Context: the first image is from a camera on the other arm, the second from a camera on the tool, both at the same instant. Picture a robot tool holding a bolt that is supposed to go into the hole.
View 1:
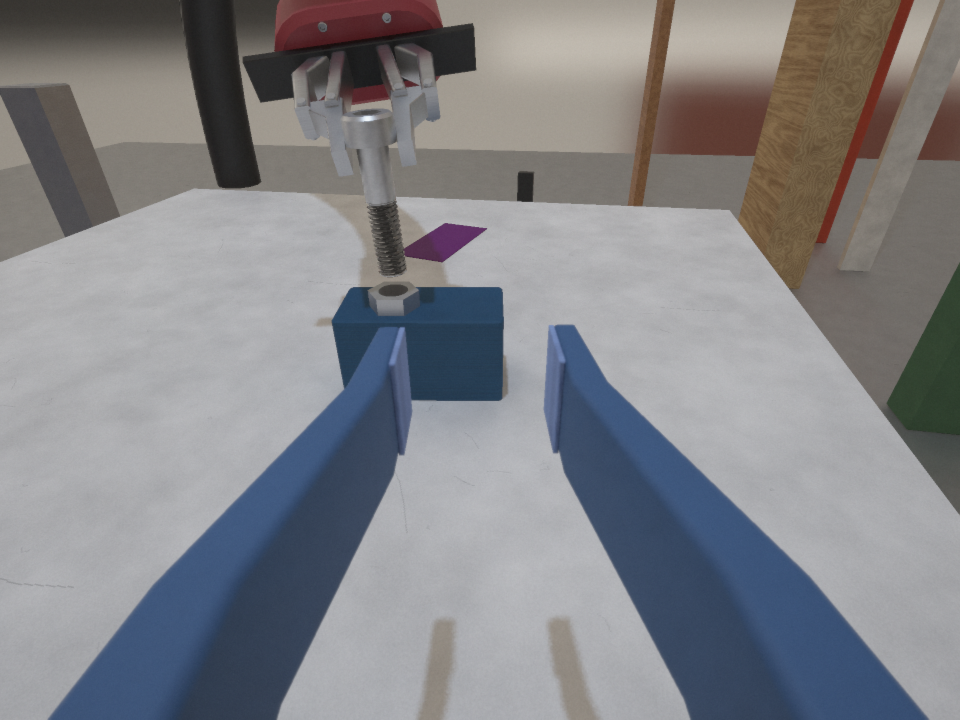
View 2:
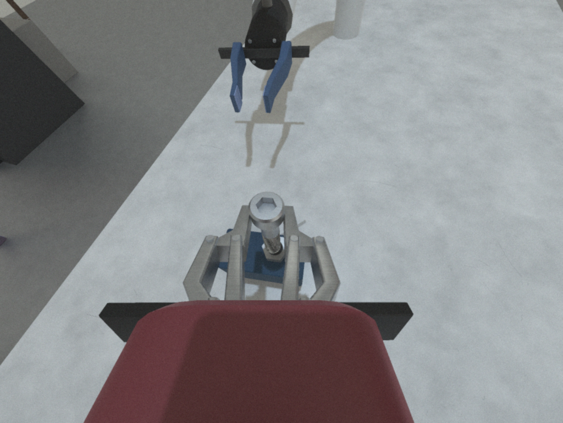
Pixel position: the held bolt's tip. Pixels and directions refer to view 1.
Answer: (393, 271)
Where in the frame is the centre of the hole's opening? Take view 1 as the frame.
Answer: (393, 290)
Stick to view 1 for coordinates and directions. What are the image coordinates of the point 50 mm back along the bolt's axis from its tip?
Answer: (377, 179)
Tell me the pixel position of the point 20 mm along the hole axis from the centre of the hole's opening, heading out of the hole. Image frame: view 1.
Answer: (389, 256)
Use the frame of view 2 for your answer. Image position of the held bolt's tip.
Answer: (273, 246)
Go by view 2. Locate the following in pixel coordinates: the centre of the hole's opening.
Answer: (275, 247)
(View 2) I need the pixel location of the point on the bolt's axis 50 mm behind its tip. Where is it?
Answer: (269, 225)
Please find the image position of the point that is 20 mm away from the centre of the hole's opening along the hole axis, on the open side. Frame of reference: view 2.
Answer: (273, 241)
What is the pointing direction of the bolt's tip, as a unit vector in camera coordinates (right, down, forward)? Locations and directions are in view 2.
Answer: [0.02, 0.49, 0.87]
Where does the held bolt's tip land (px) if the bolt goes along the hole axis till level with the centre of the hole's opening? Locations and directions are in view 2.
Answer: (274, 249)
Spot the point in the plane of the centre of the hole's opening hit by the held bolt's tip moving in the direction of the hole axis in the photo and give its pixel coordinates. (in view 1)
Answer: (395, 288)
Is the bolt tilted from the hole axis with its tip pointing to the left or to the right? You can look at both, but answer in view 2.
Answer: Left
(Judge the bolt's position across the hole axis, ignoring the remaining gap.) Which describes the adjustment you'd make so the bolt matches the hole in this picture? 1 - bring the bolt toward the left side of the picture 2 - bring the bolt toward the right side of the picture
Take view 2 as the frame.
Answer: 2
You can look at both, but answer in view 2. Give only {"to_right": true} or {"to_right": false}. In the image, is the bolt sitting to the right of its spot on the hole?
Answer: {"to_right": false}
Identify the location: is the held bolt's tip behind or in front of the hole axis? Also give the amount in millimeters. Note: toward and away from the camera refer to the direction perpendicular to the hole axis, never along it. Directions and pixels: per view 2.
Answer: In front, 1.2 mm
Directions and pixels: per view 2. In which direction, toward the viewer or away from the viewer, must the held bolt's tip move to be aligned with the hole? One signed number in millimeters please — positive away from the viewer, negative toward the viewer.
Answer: +1.2
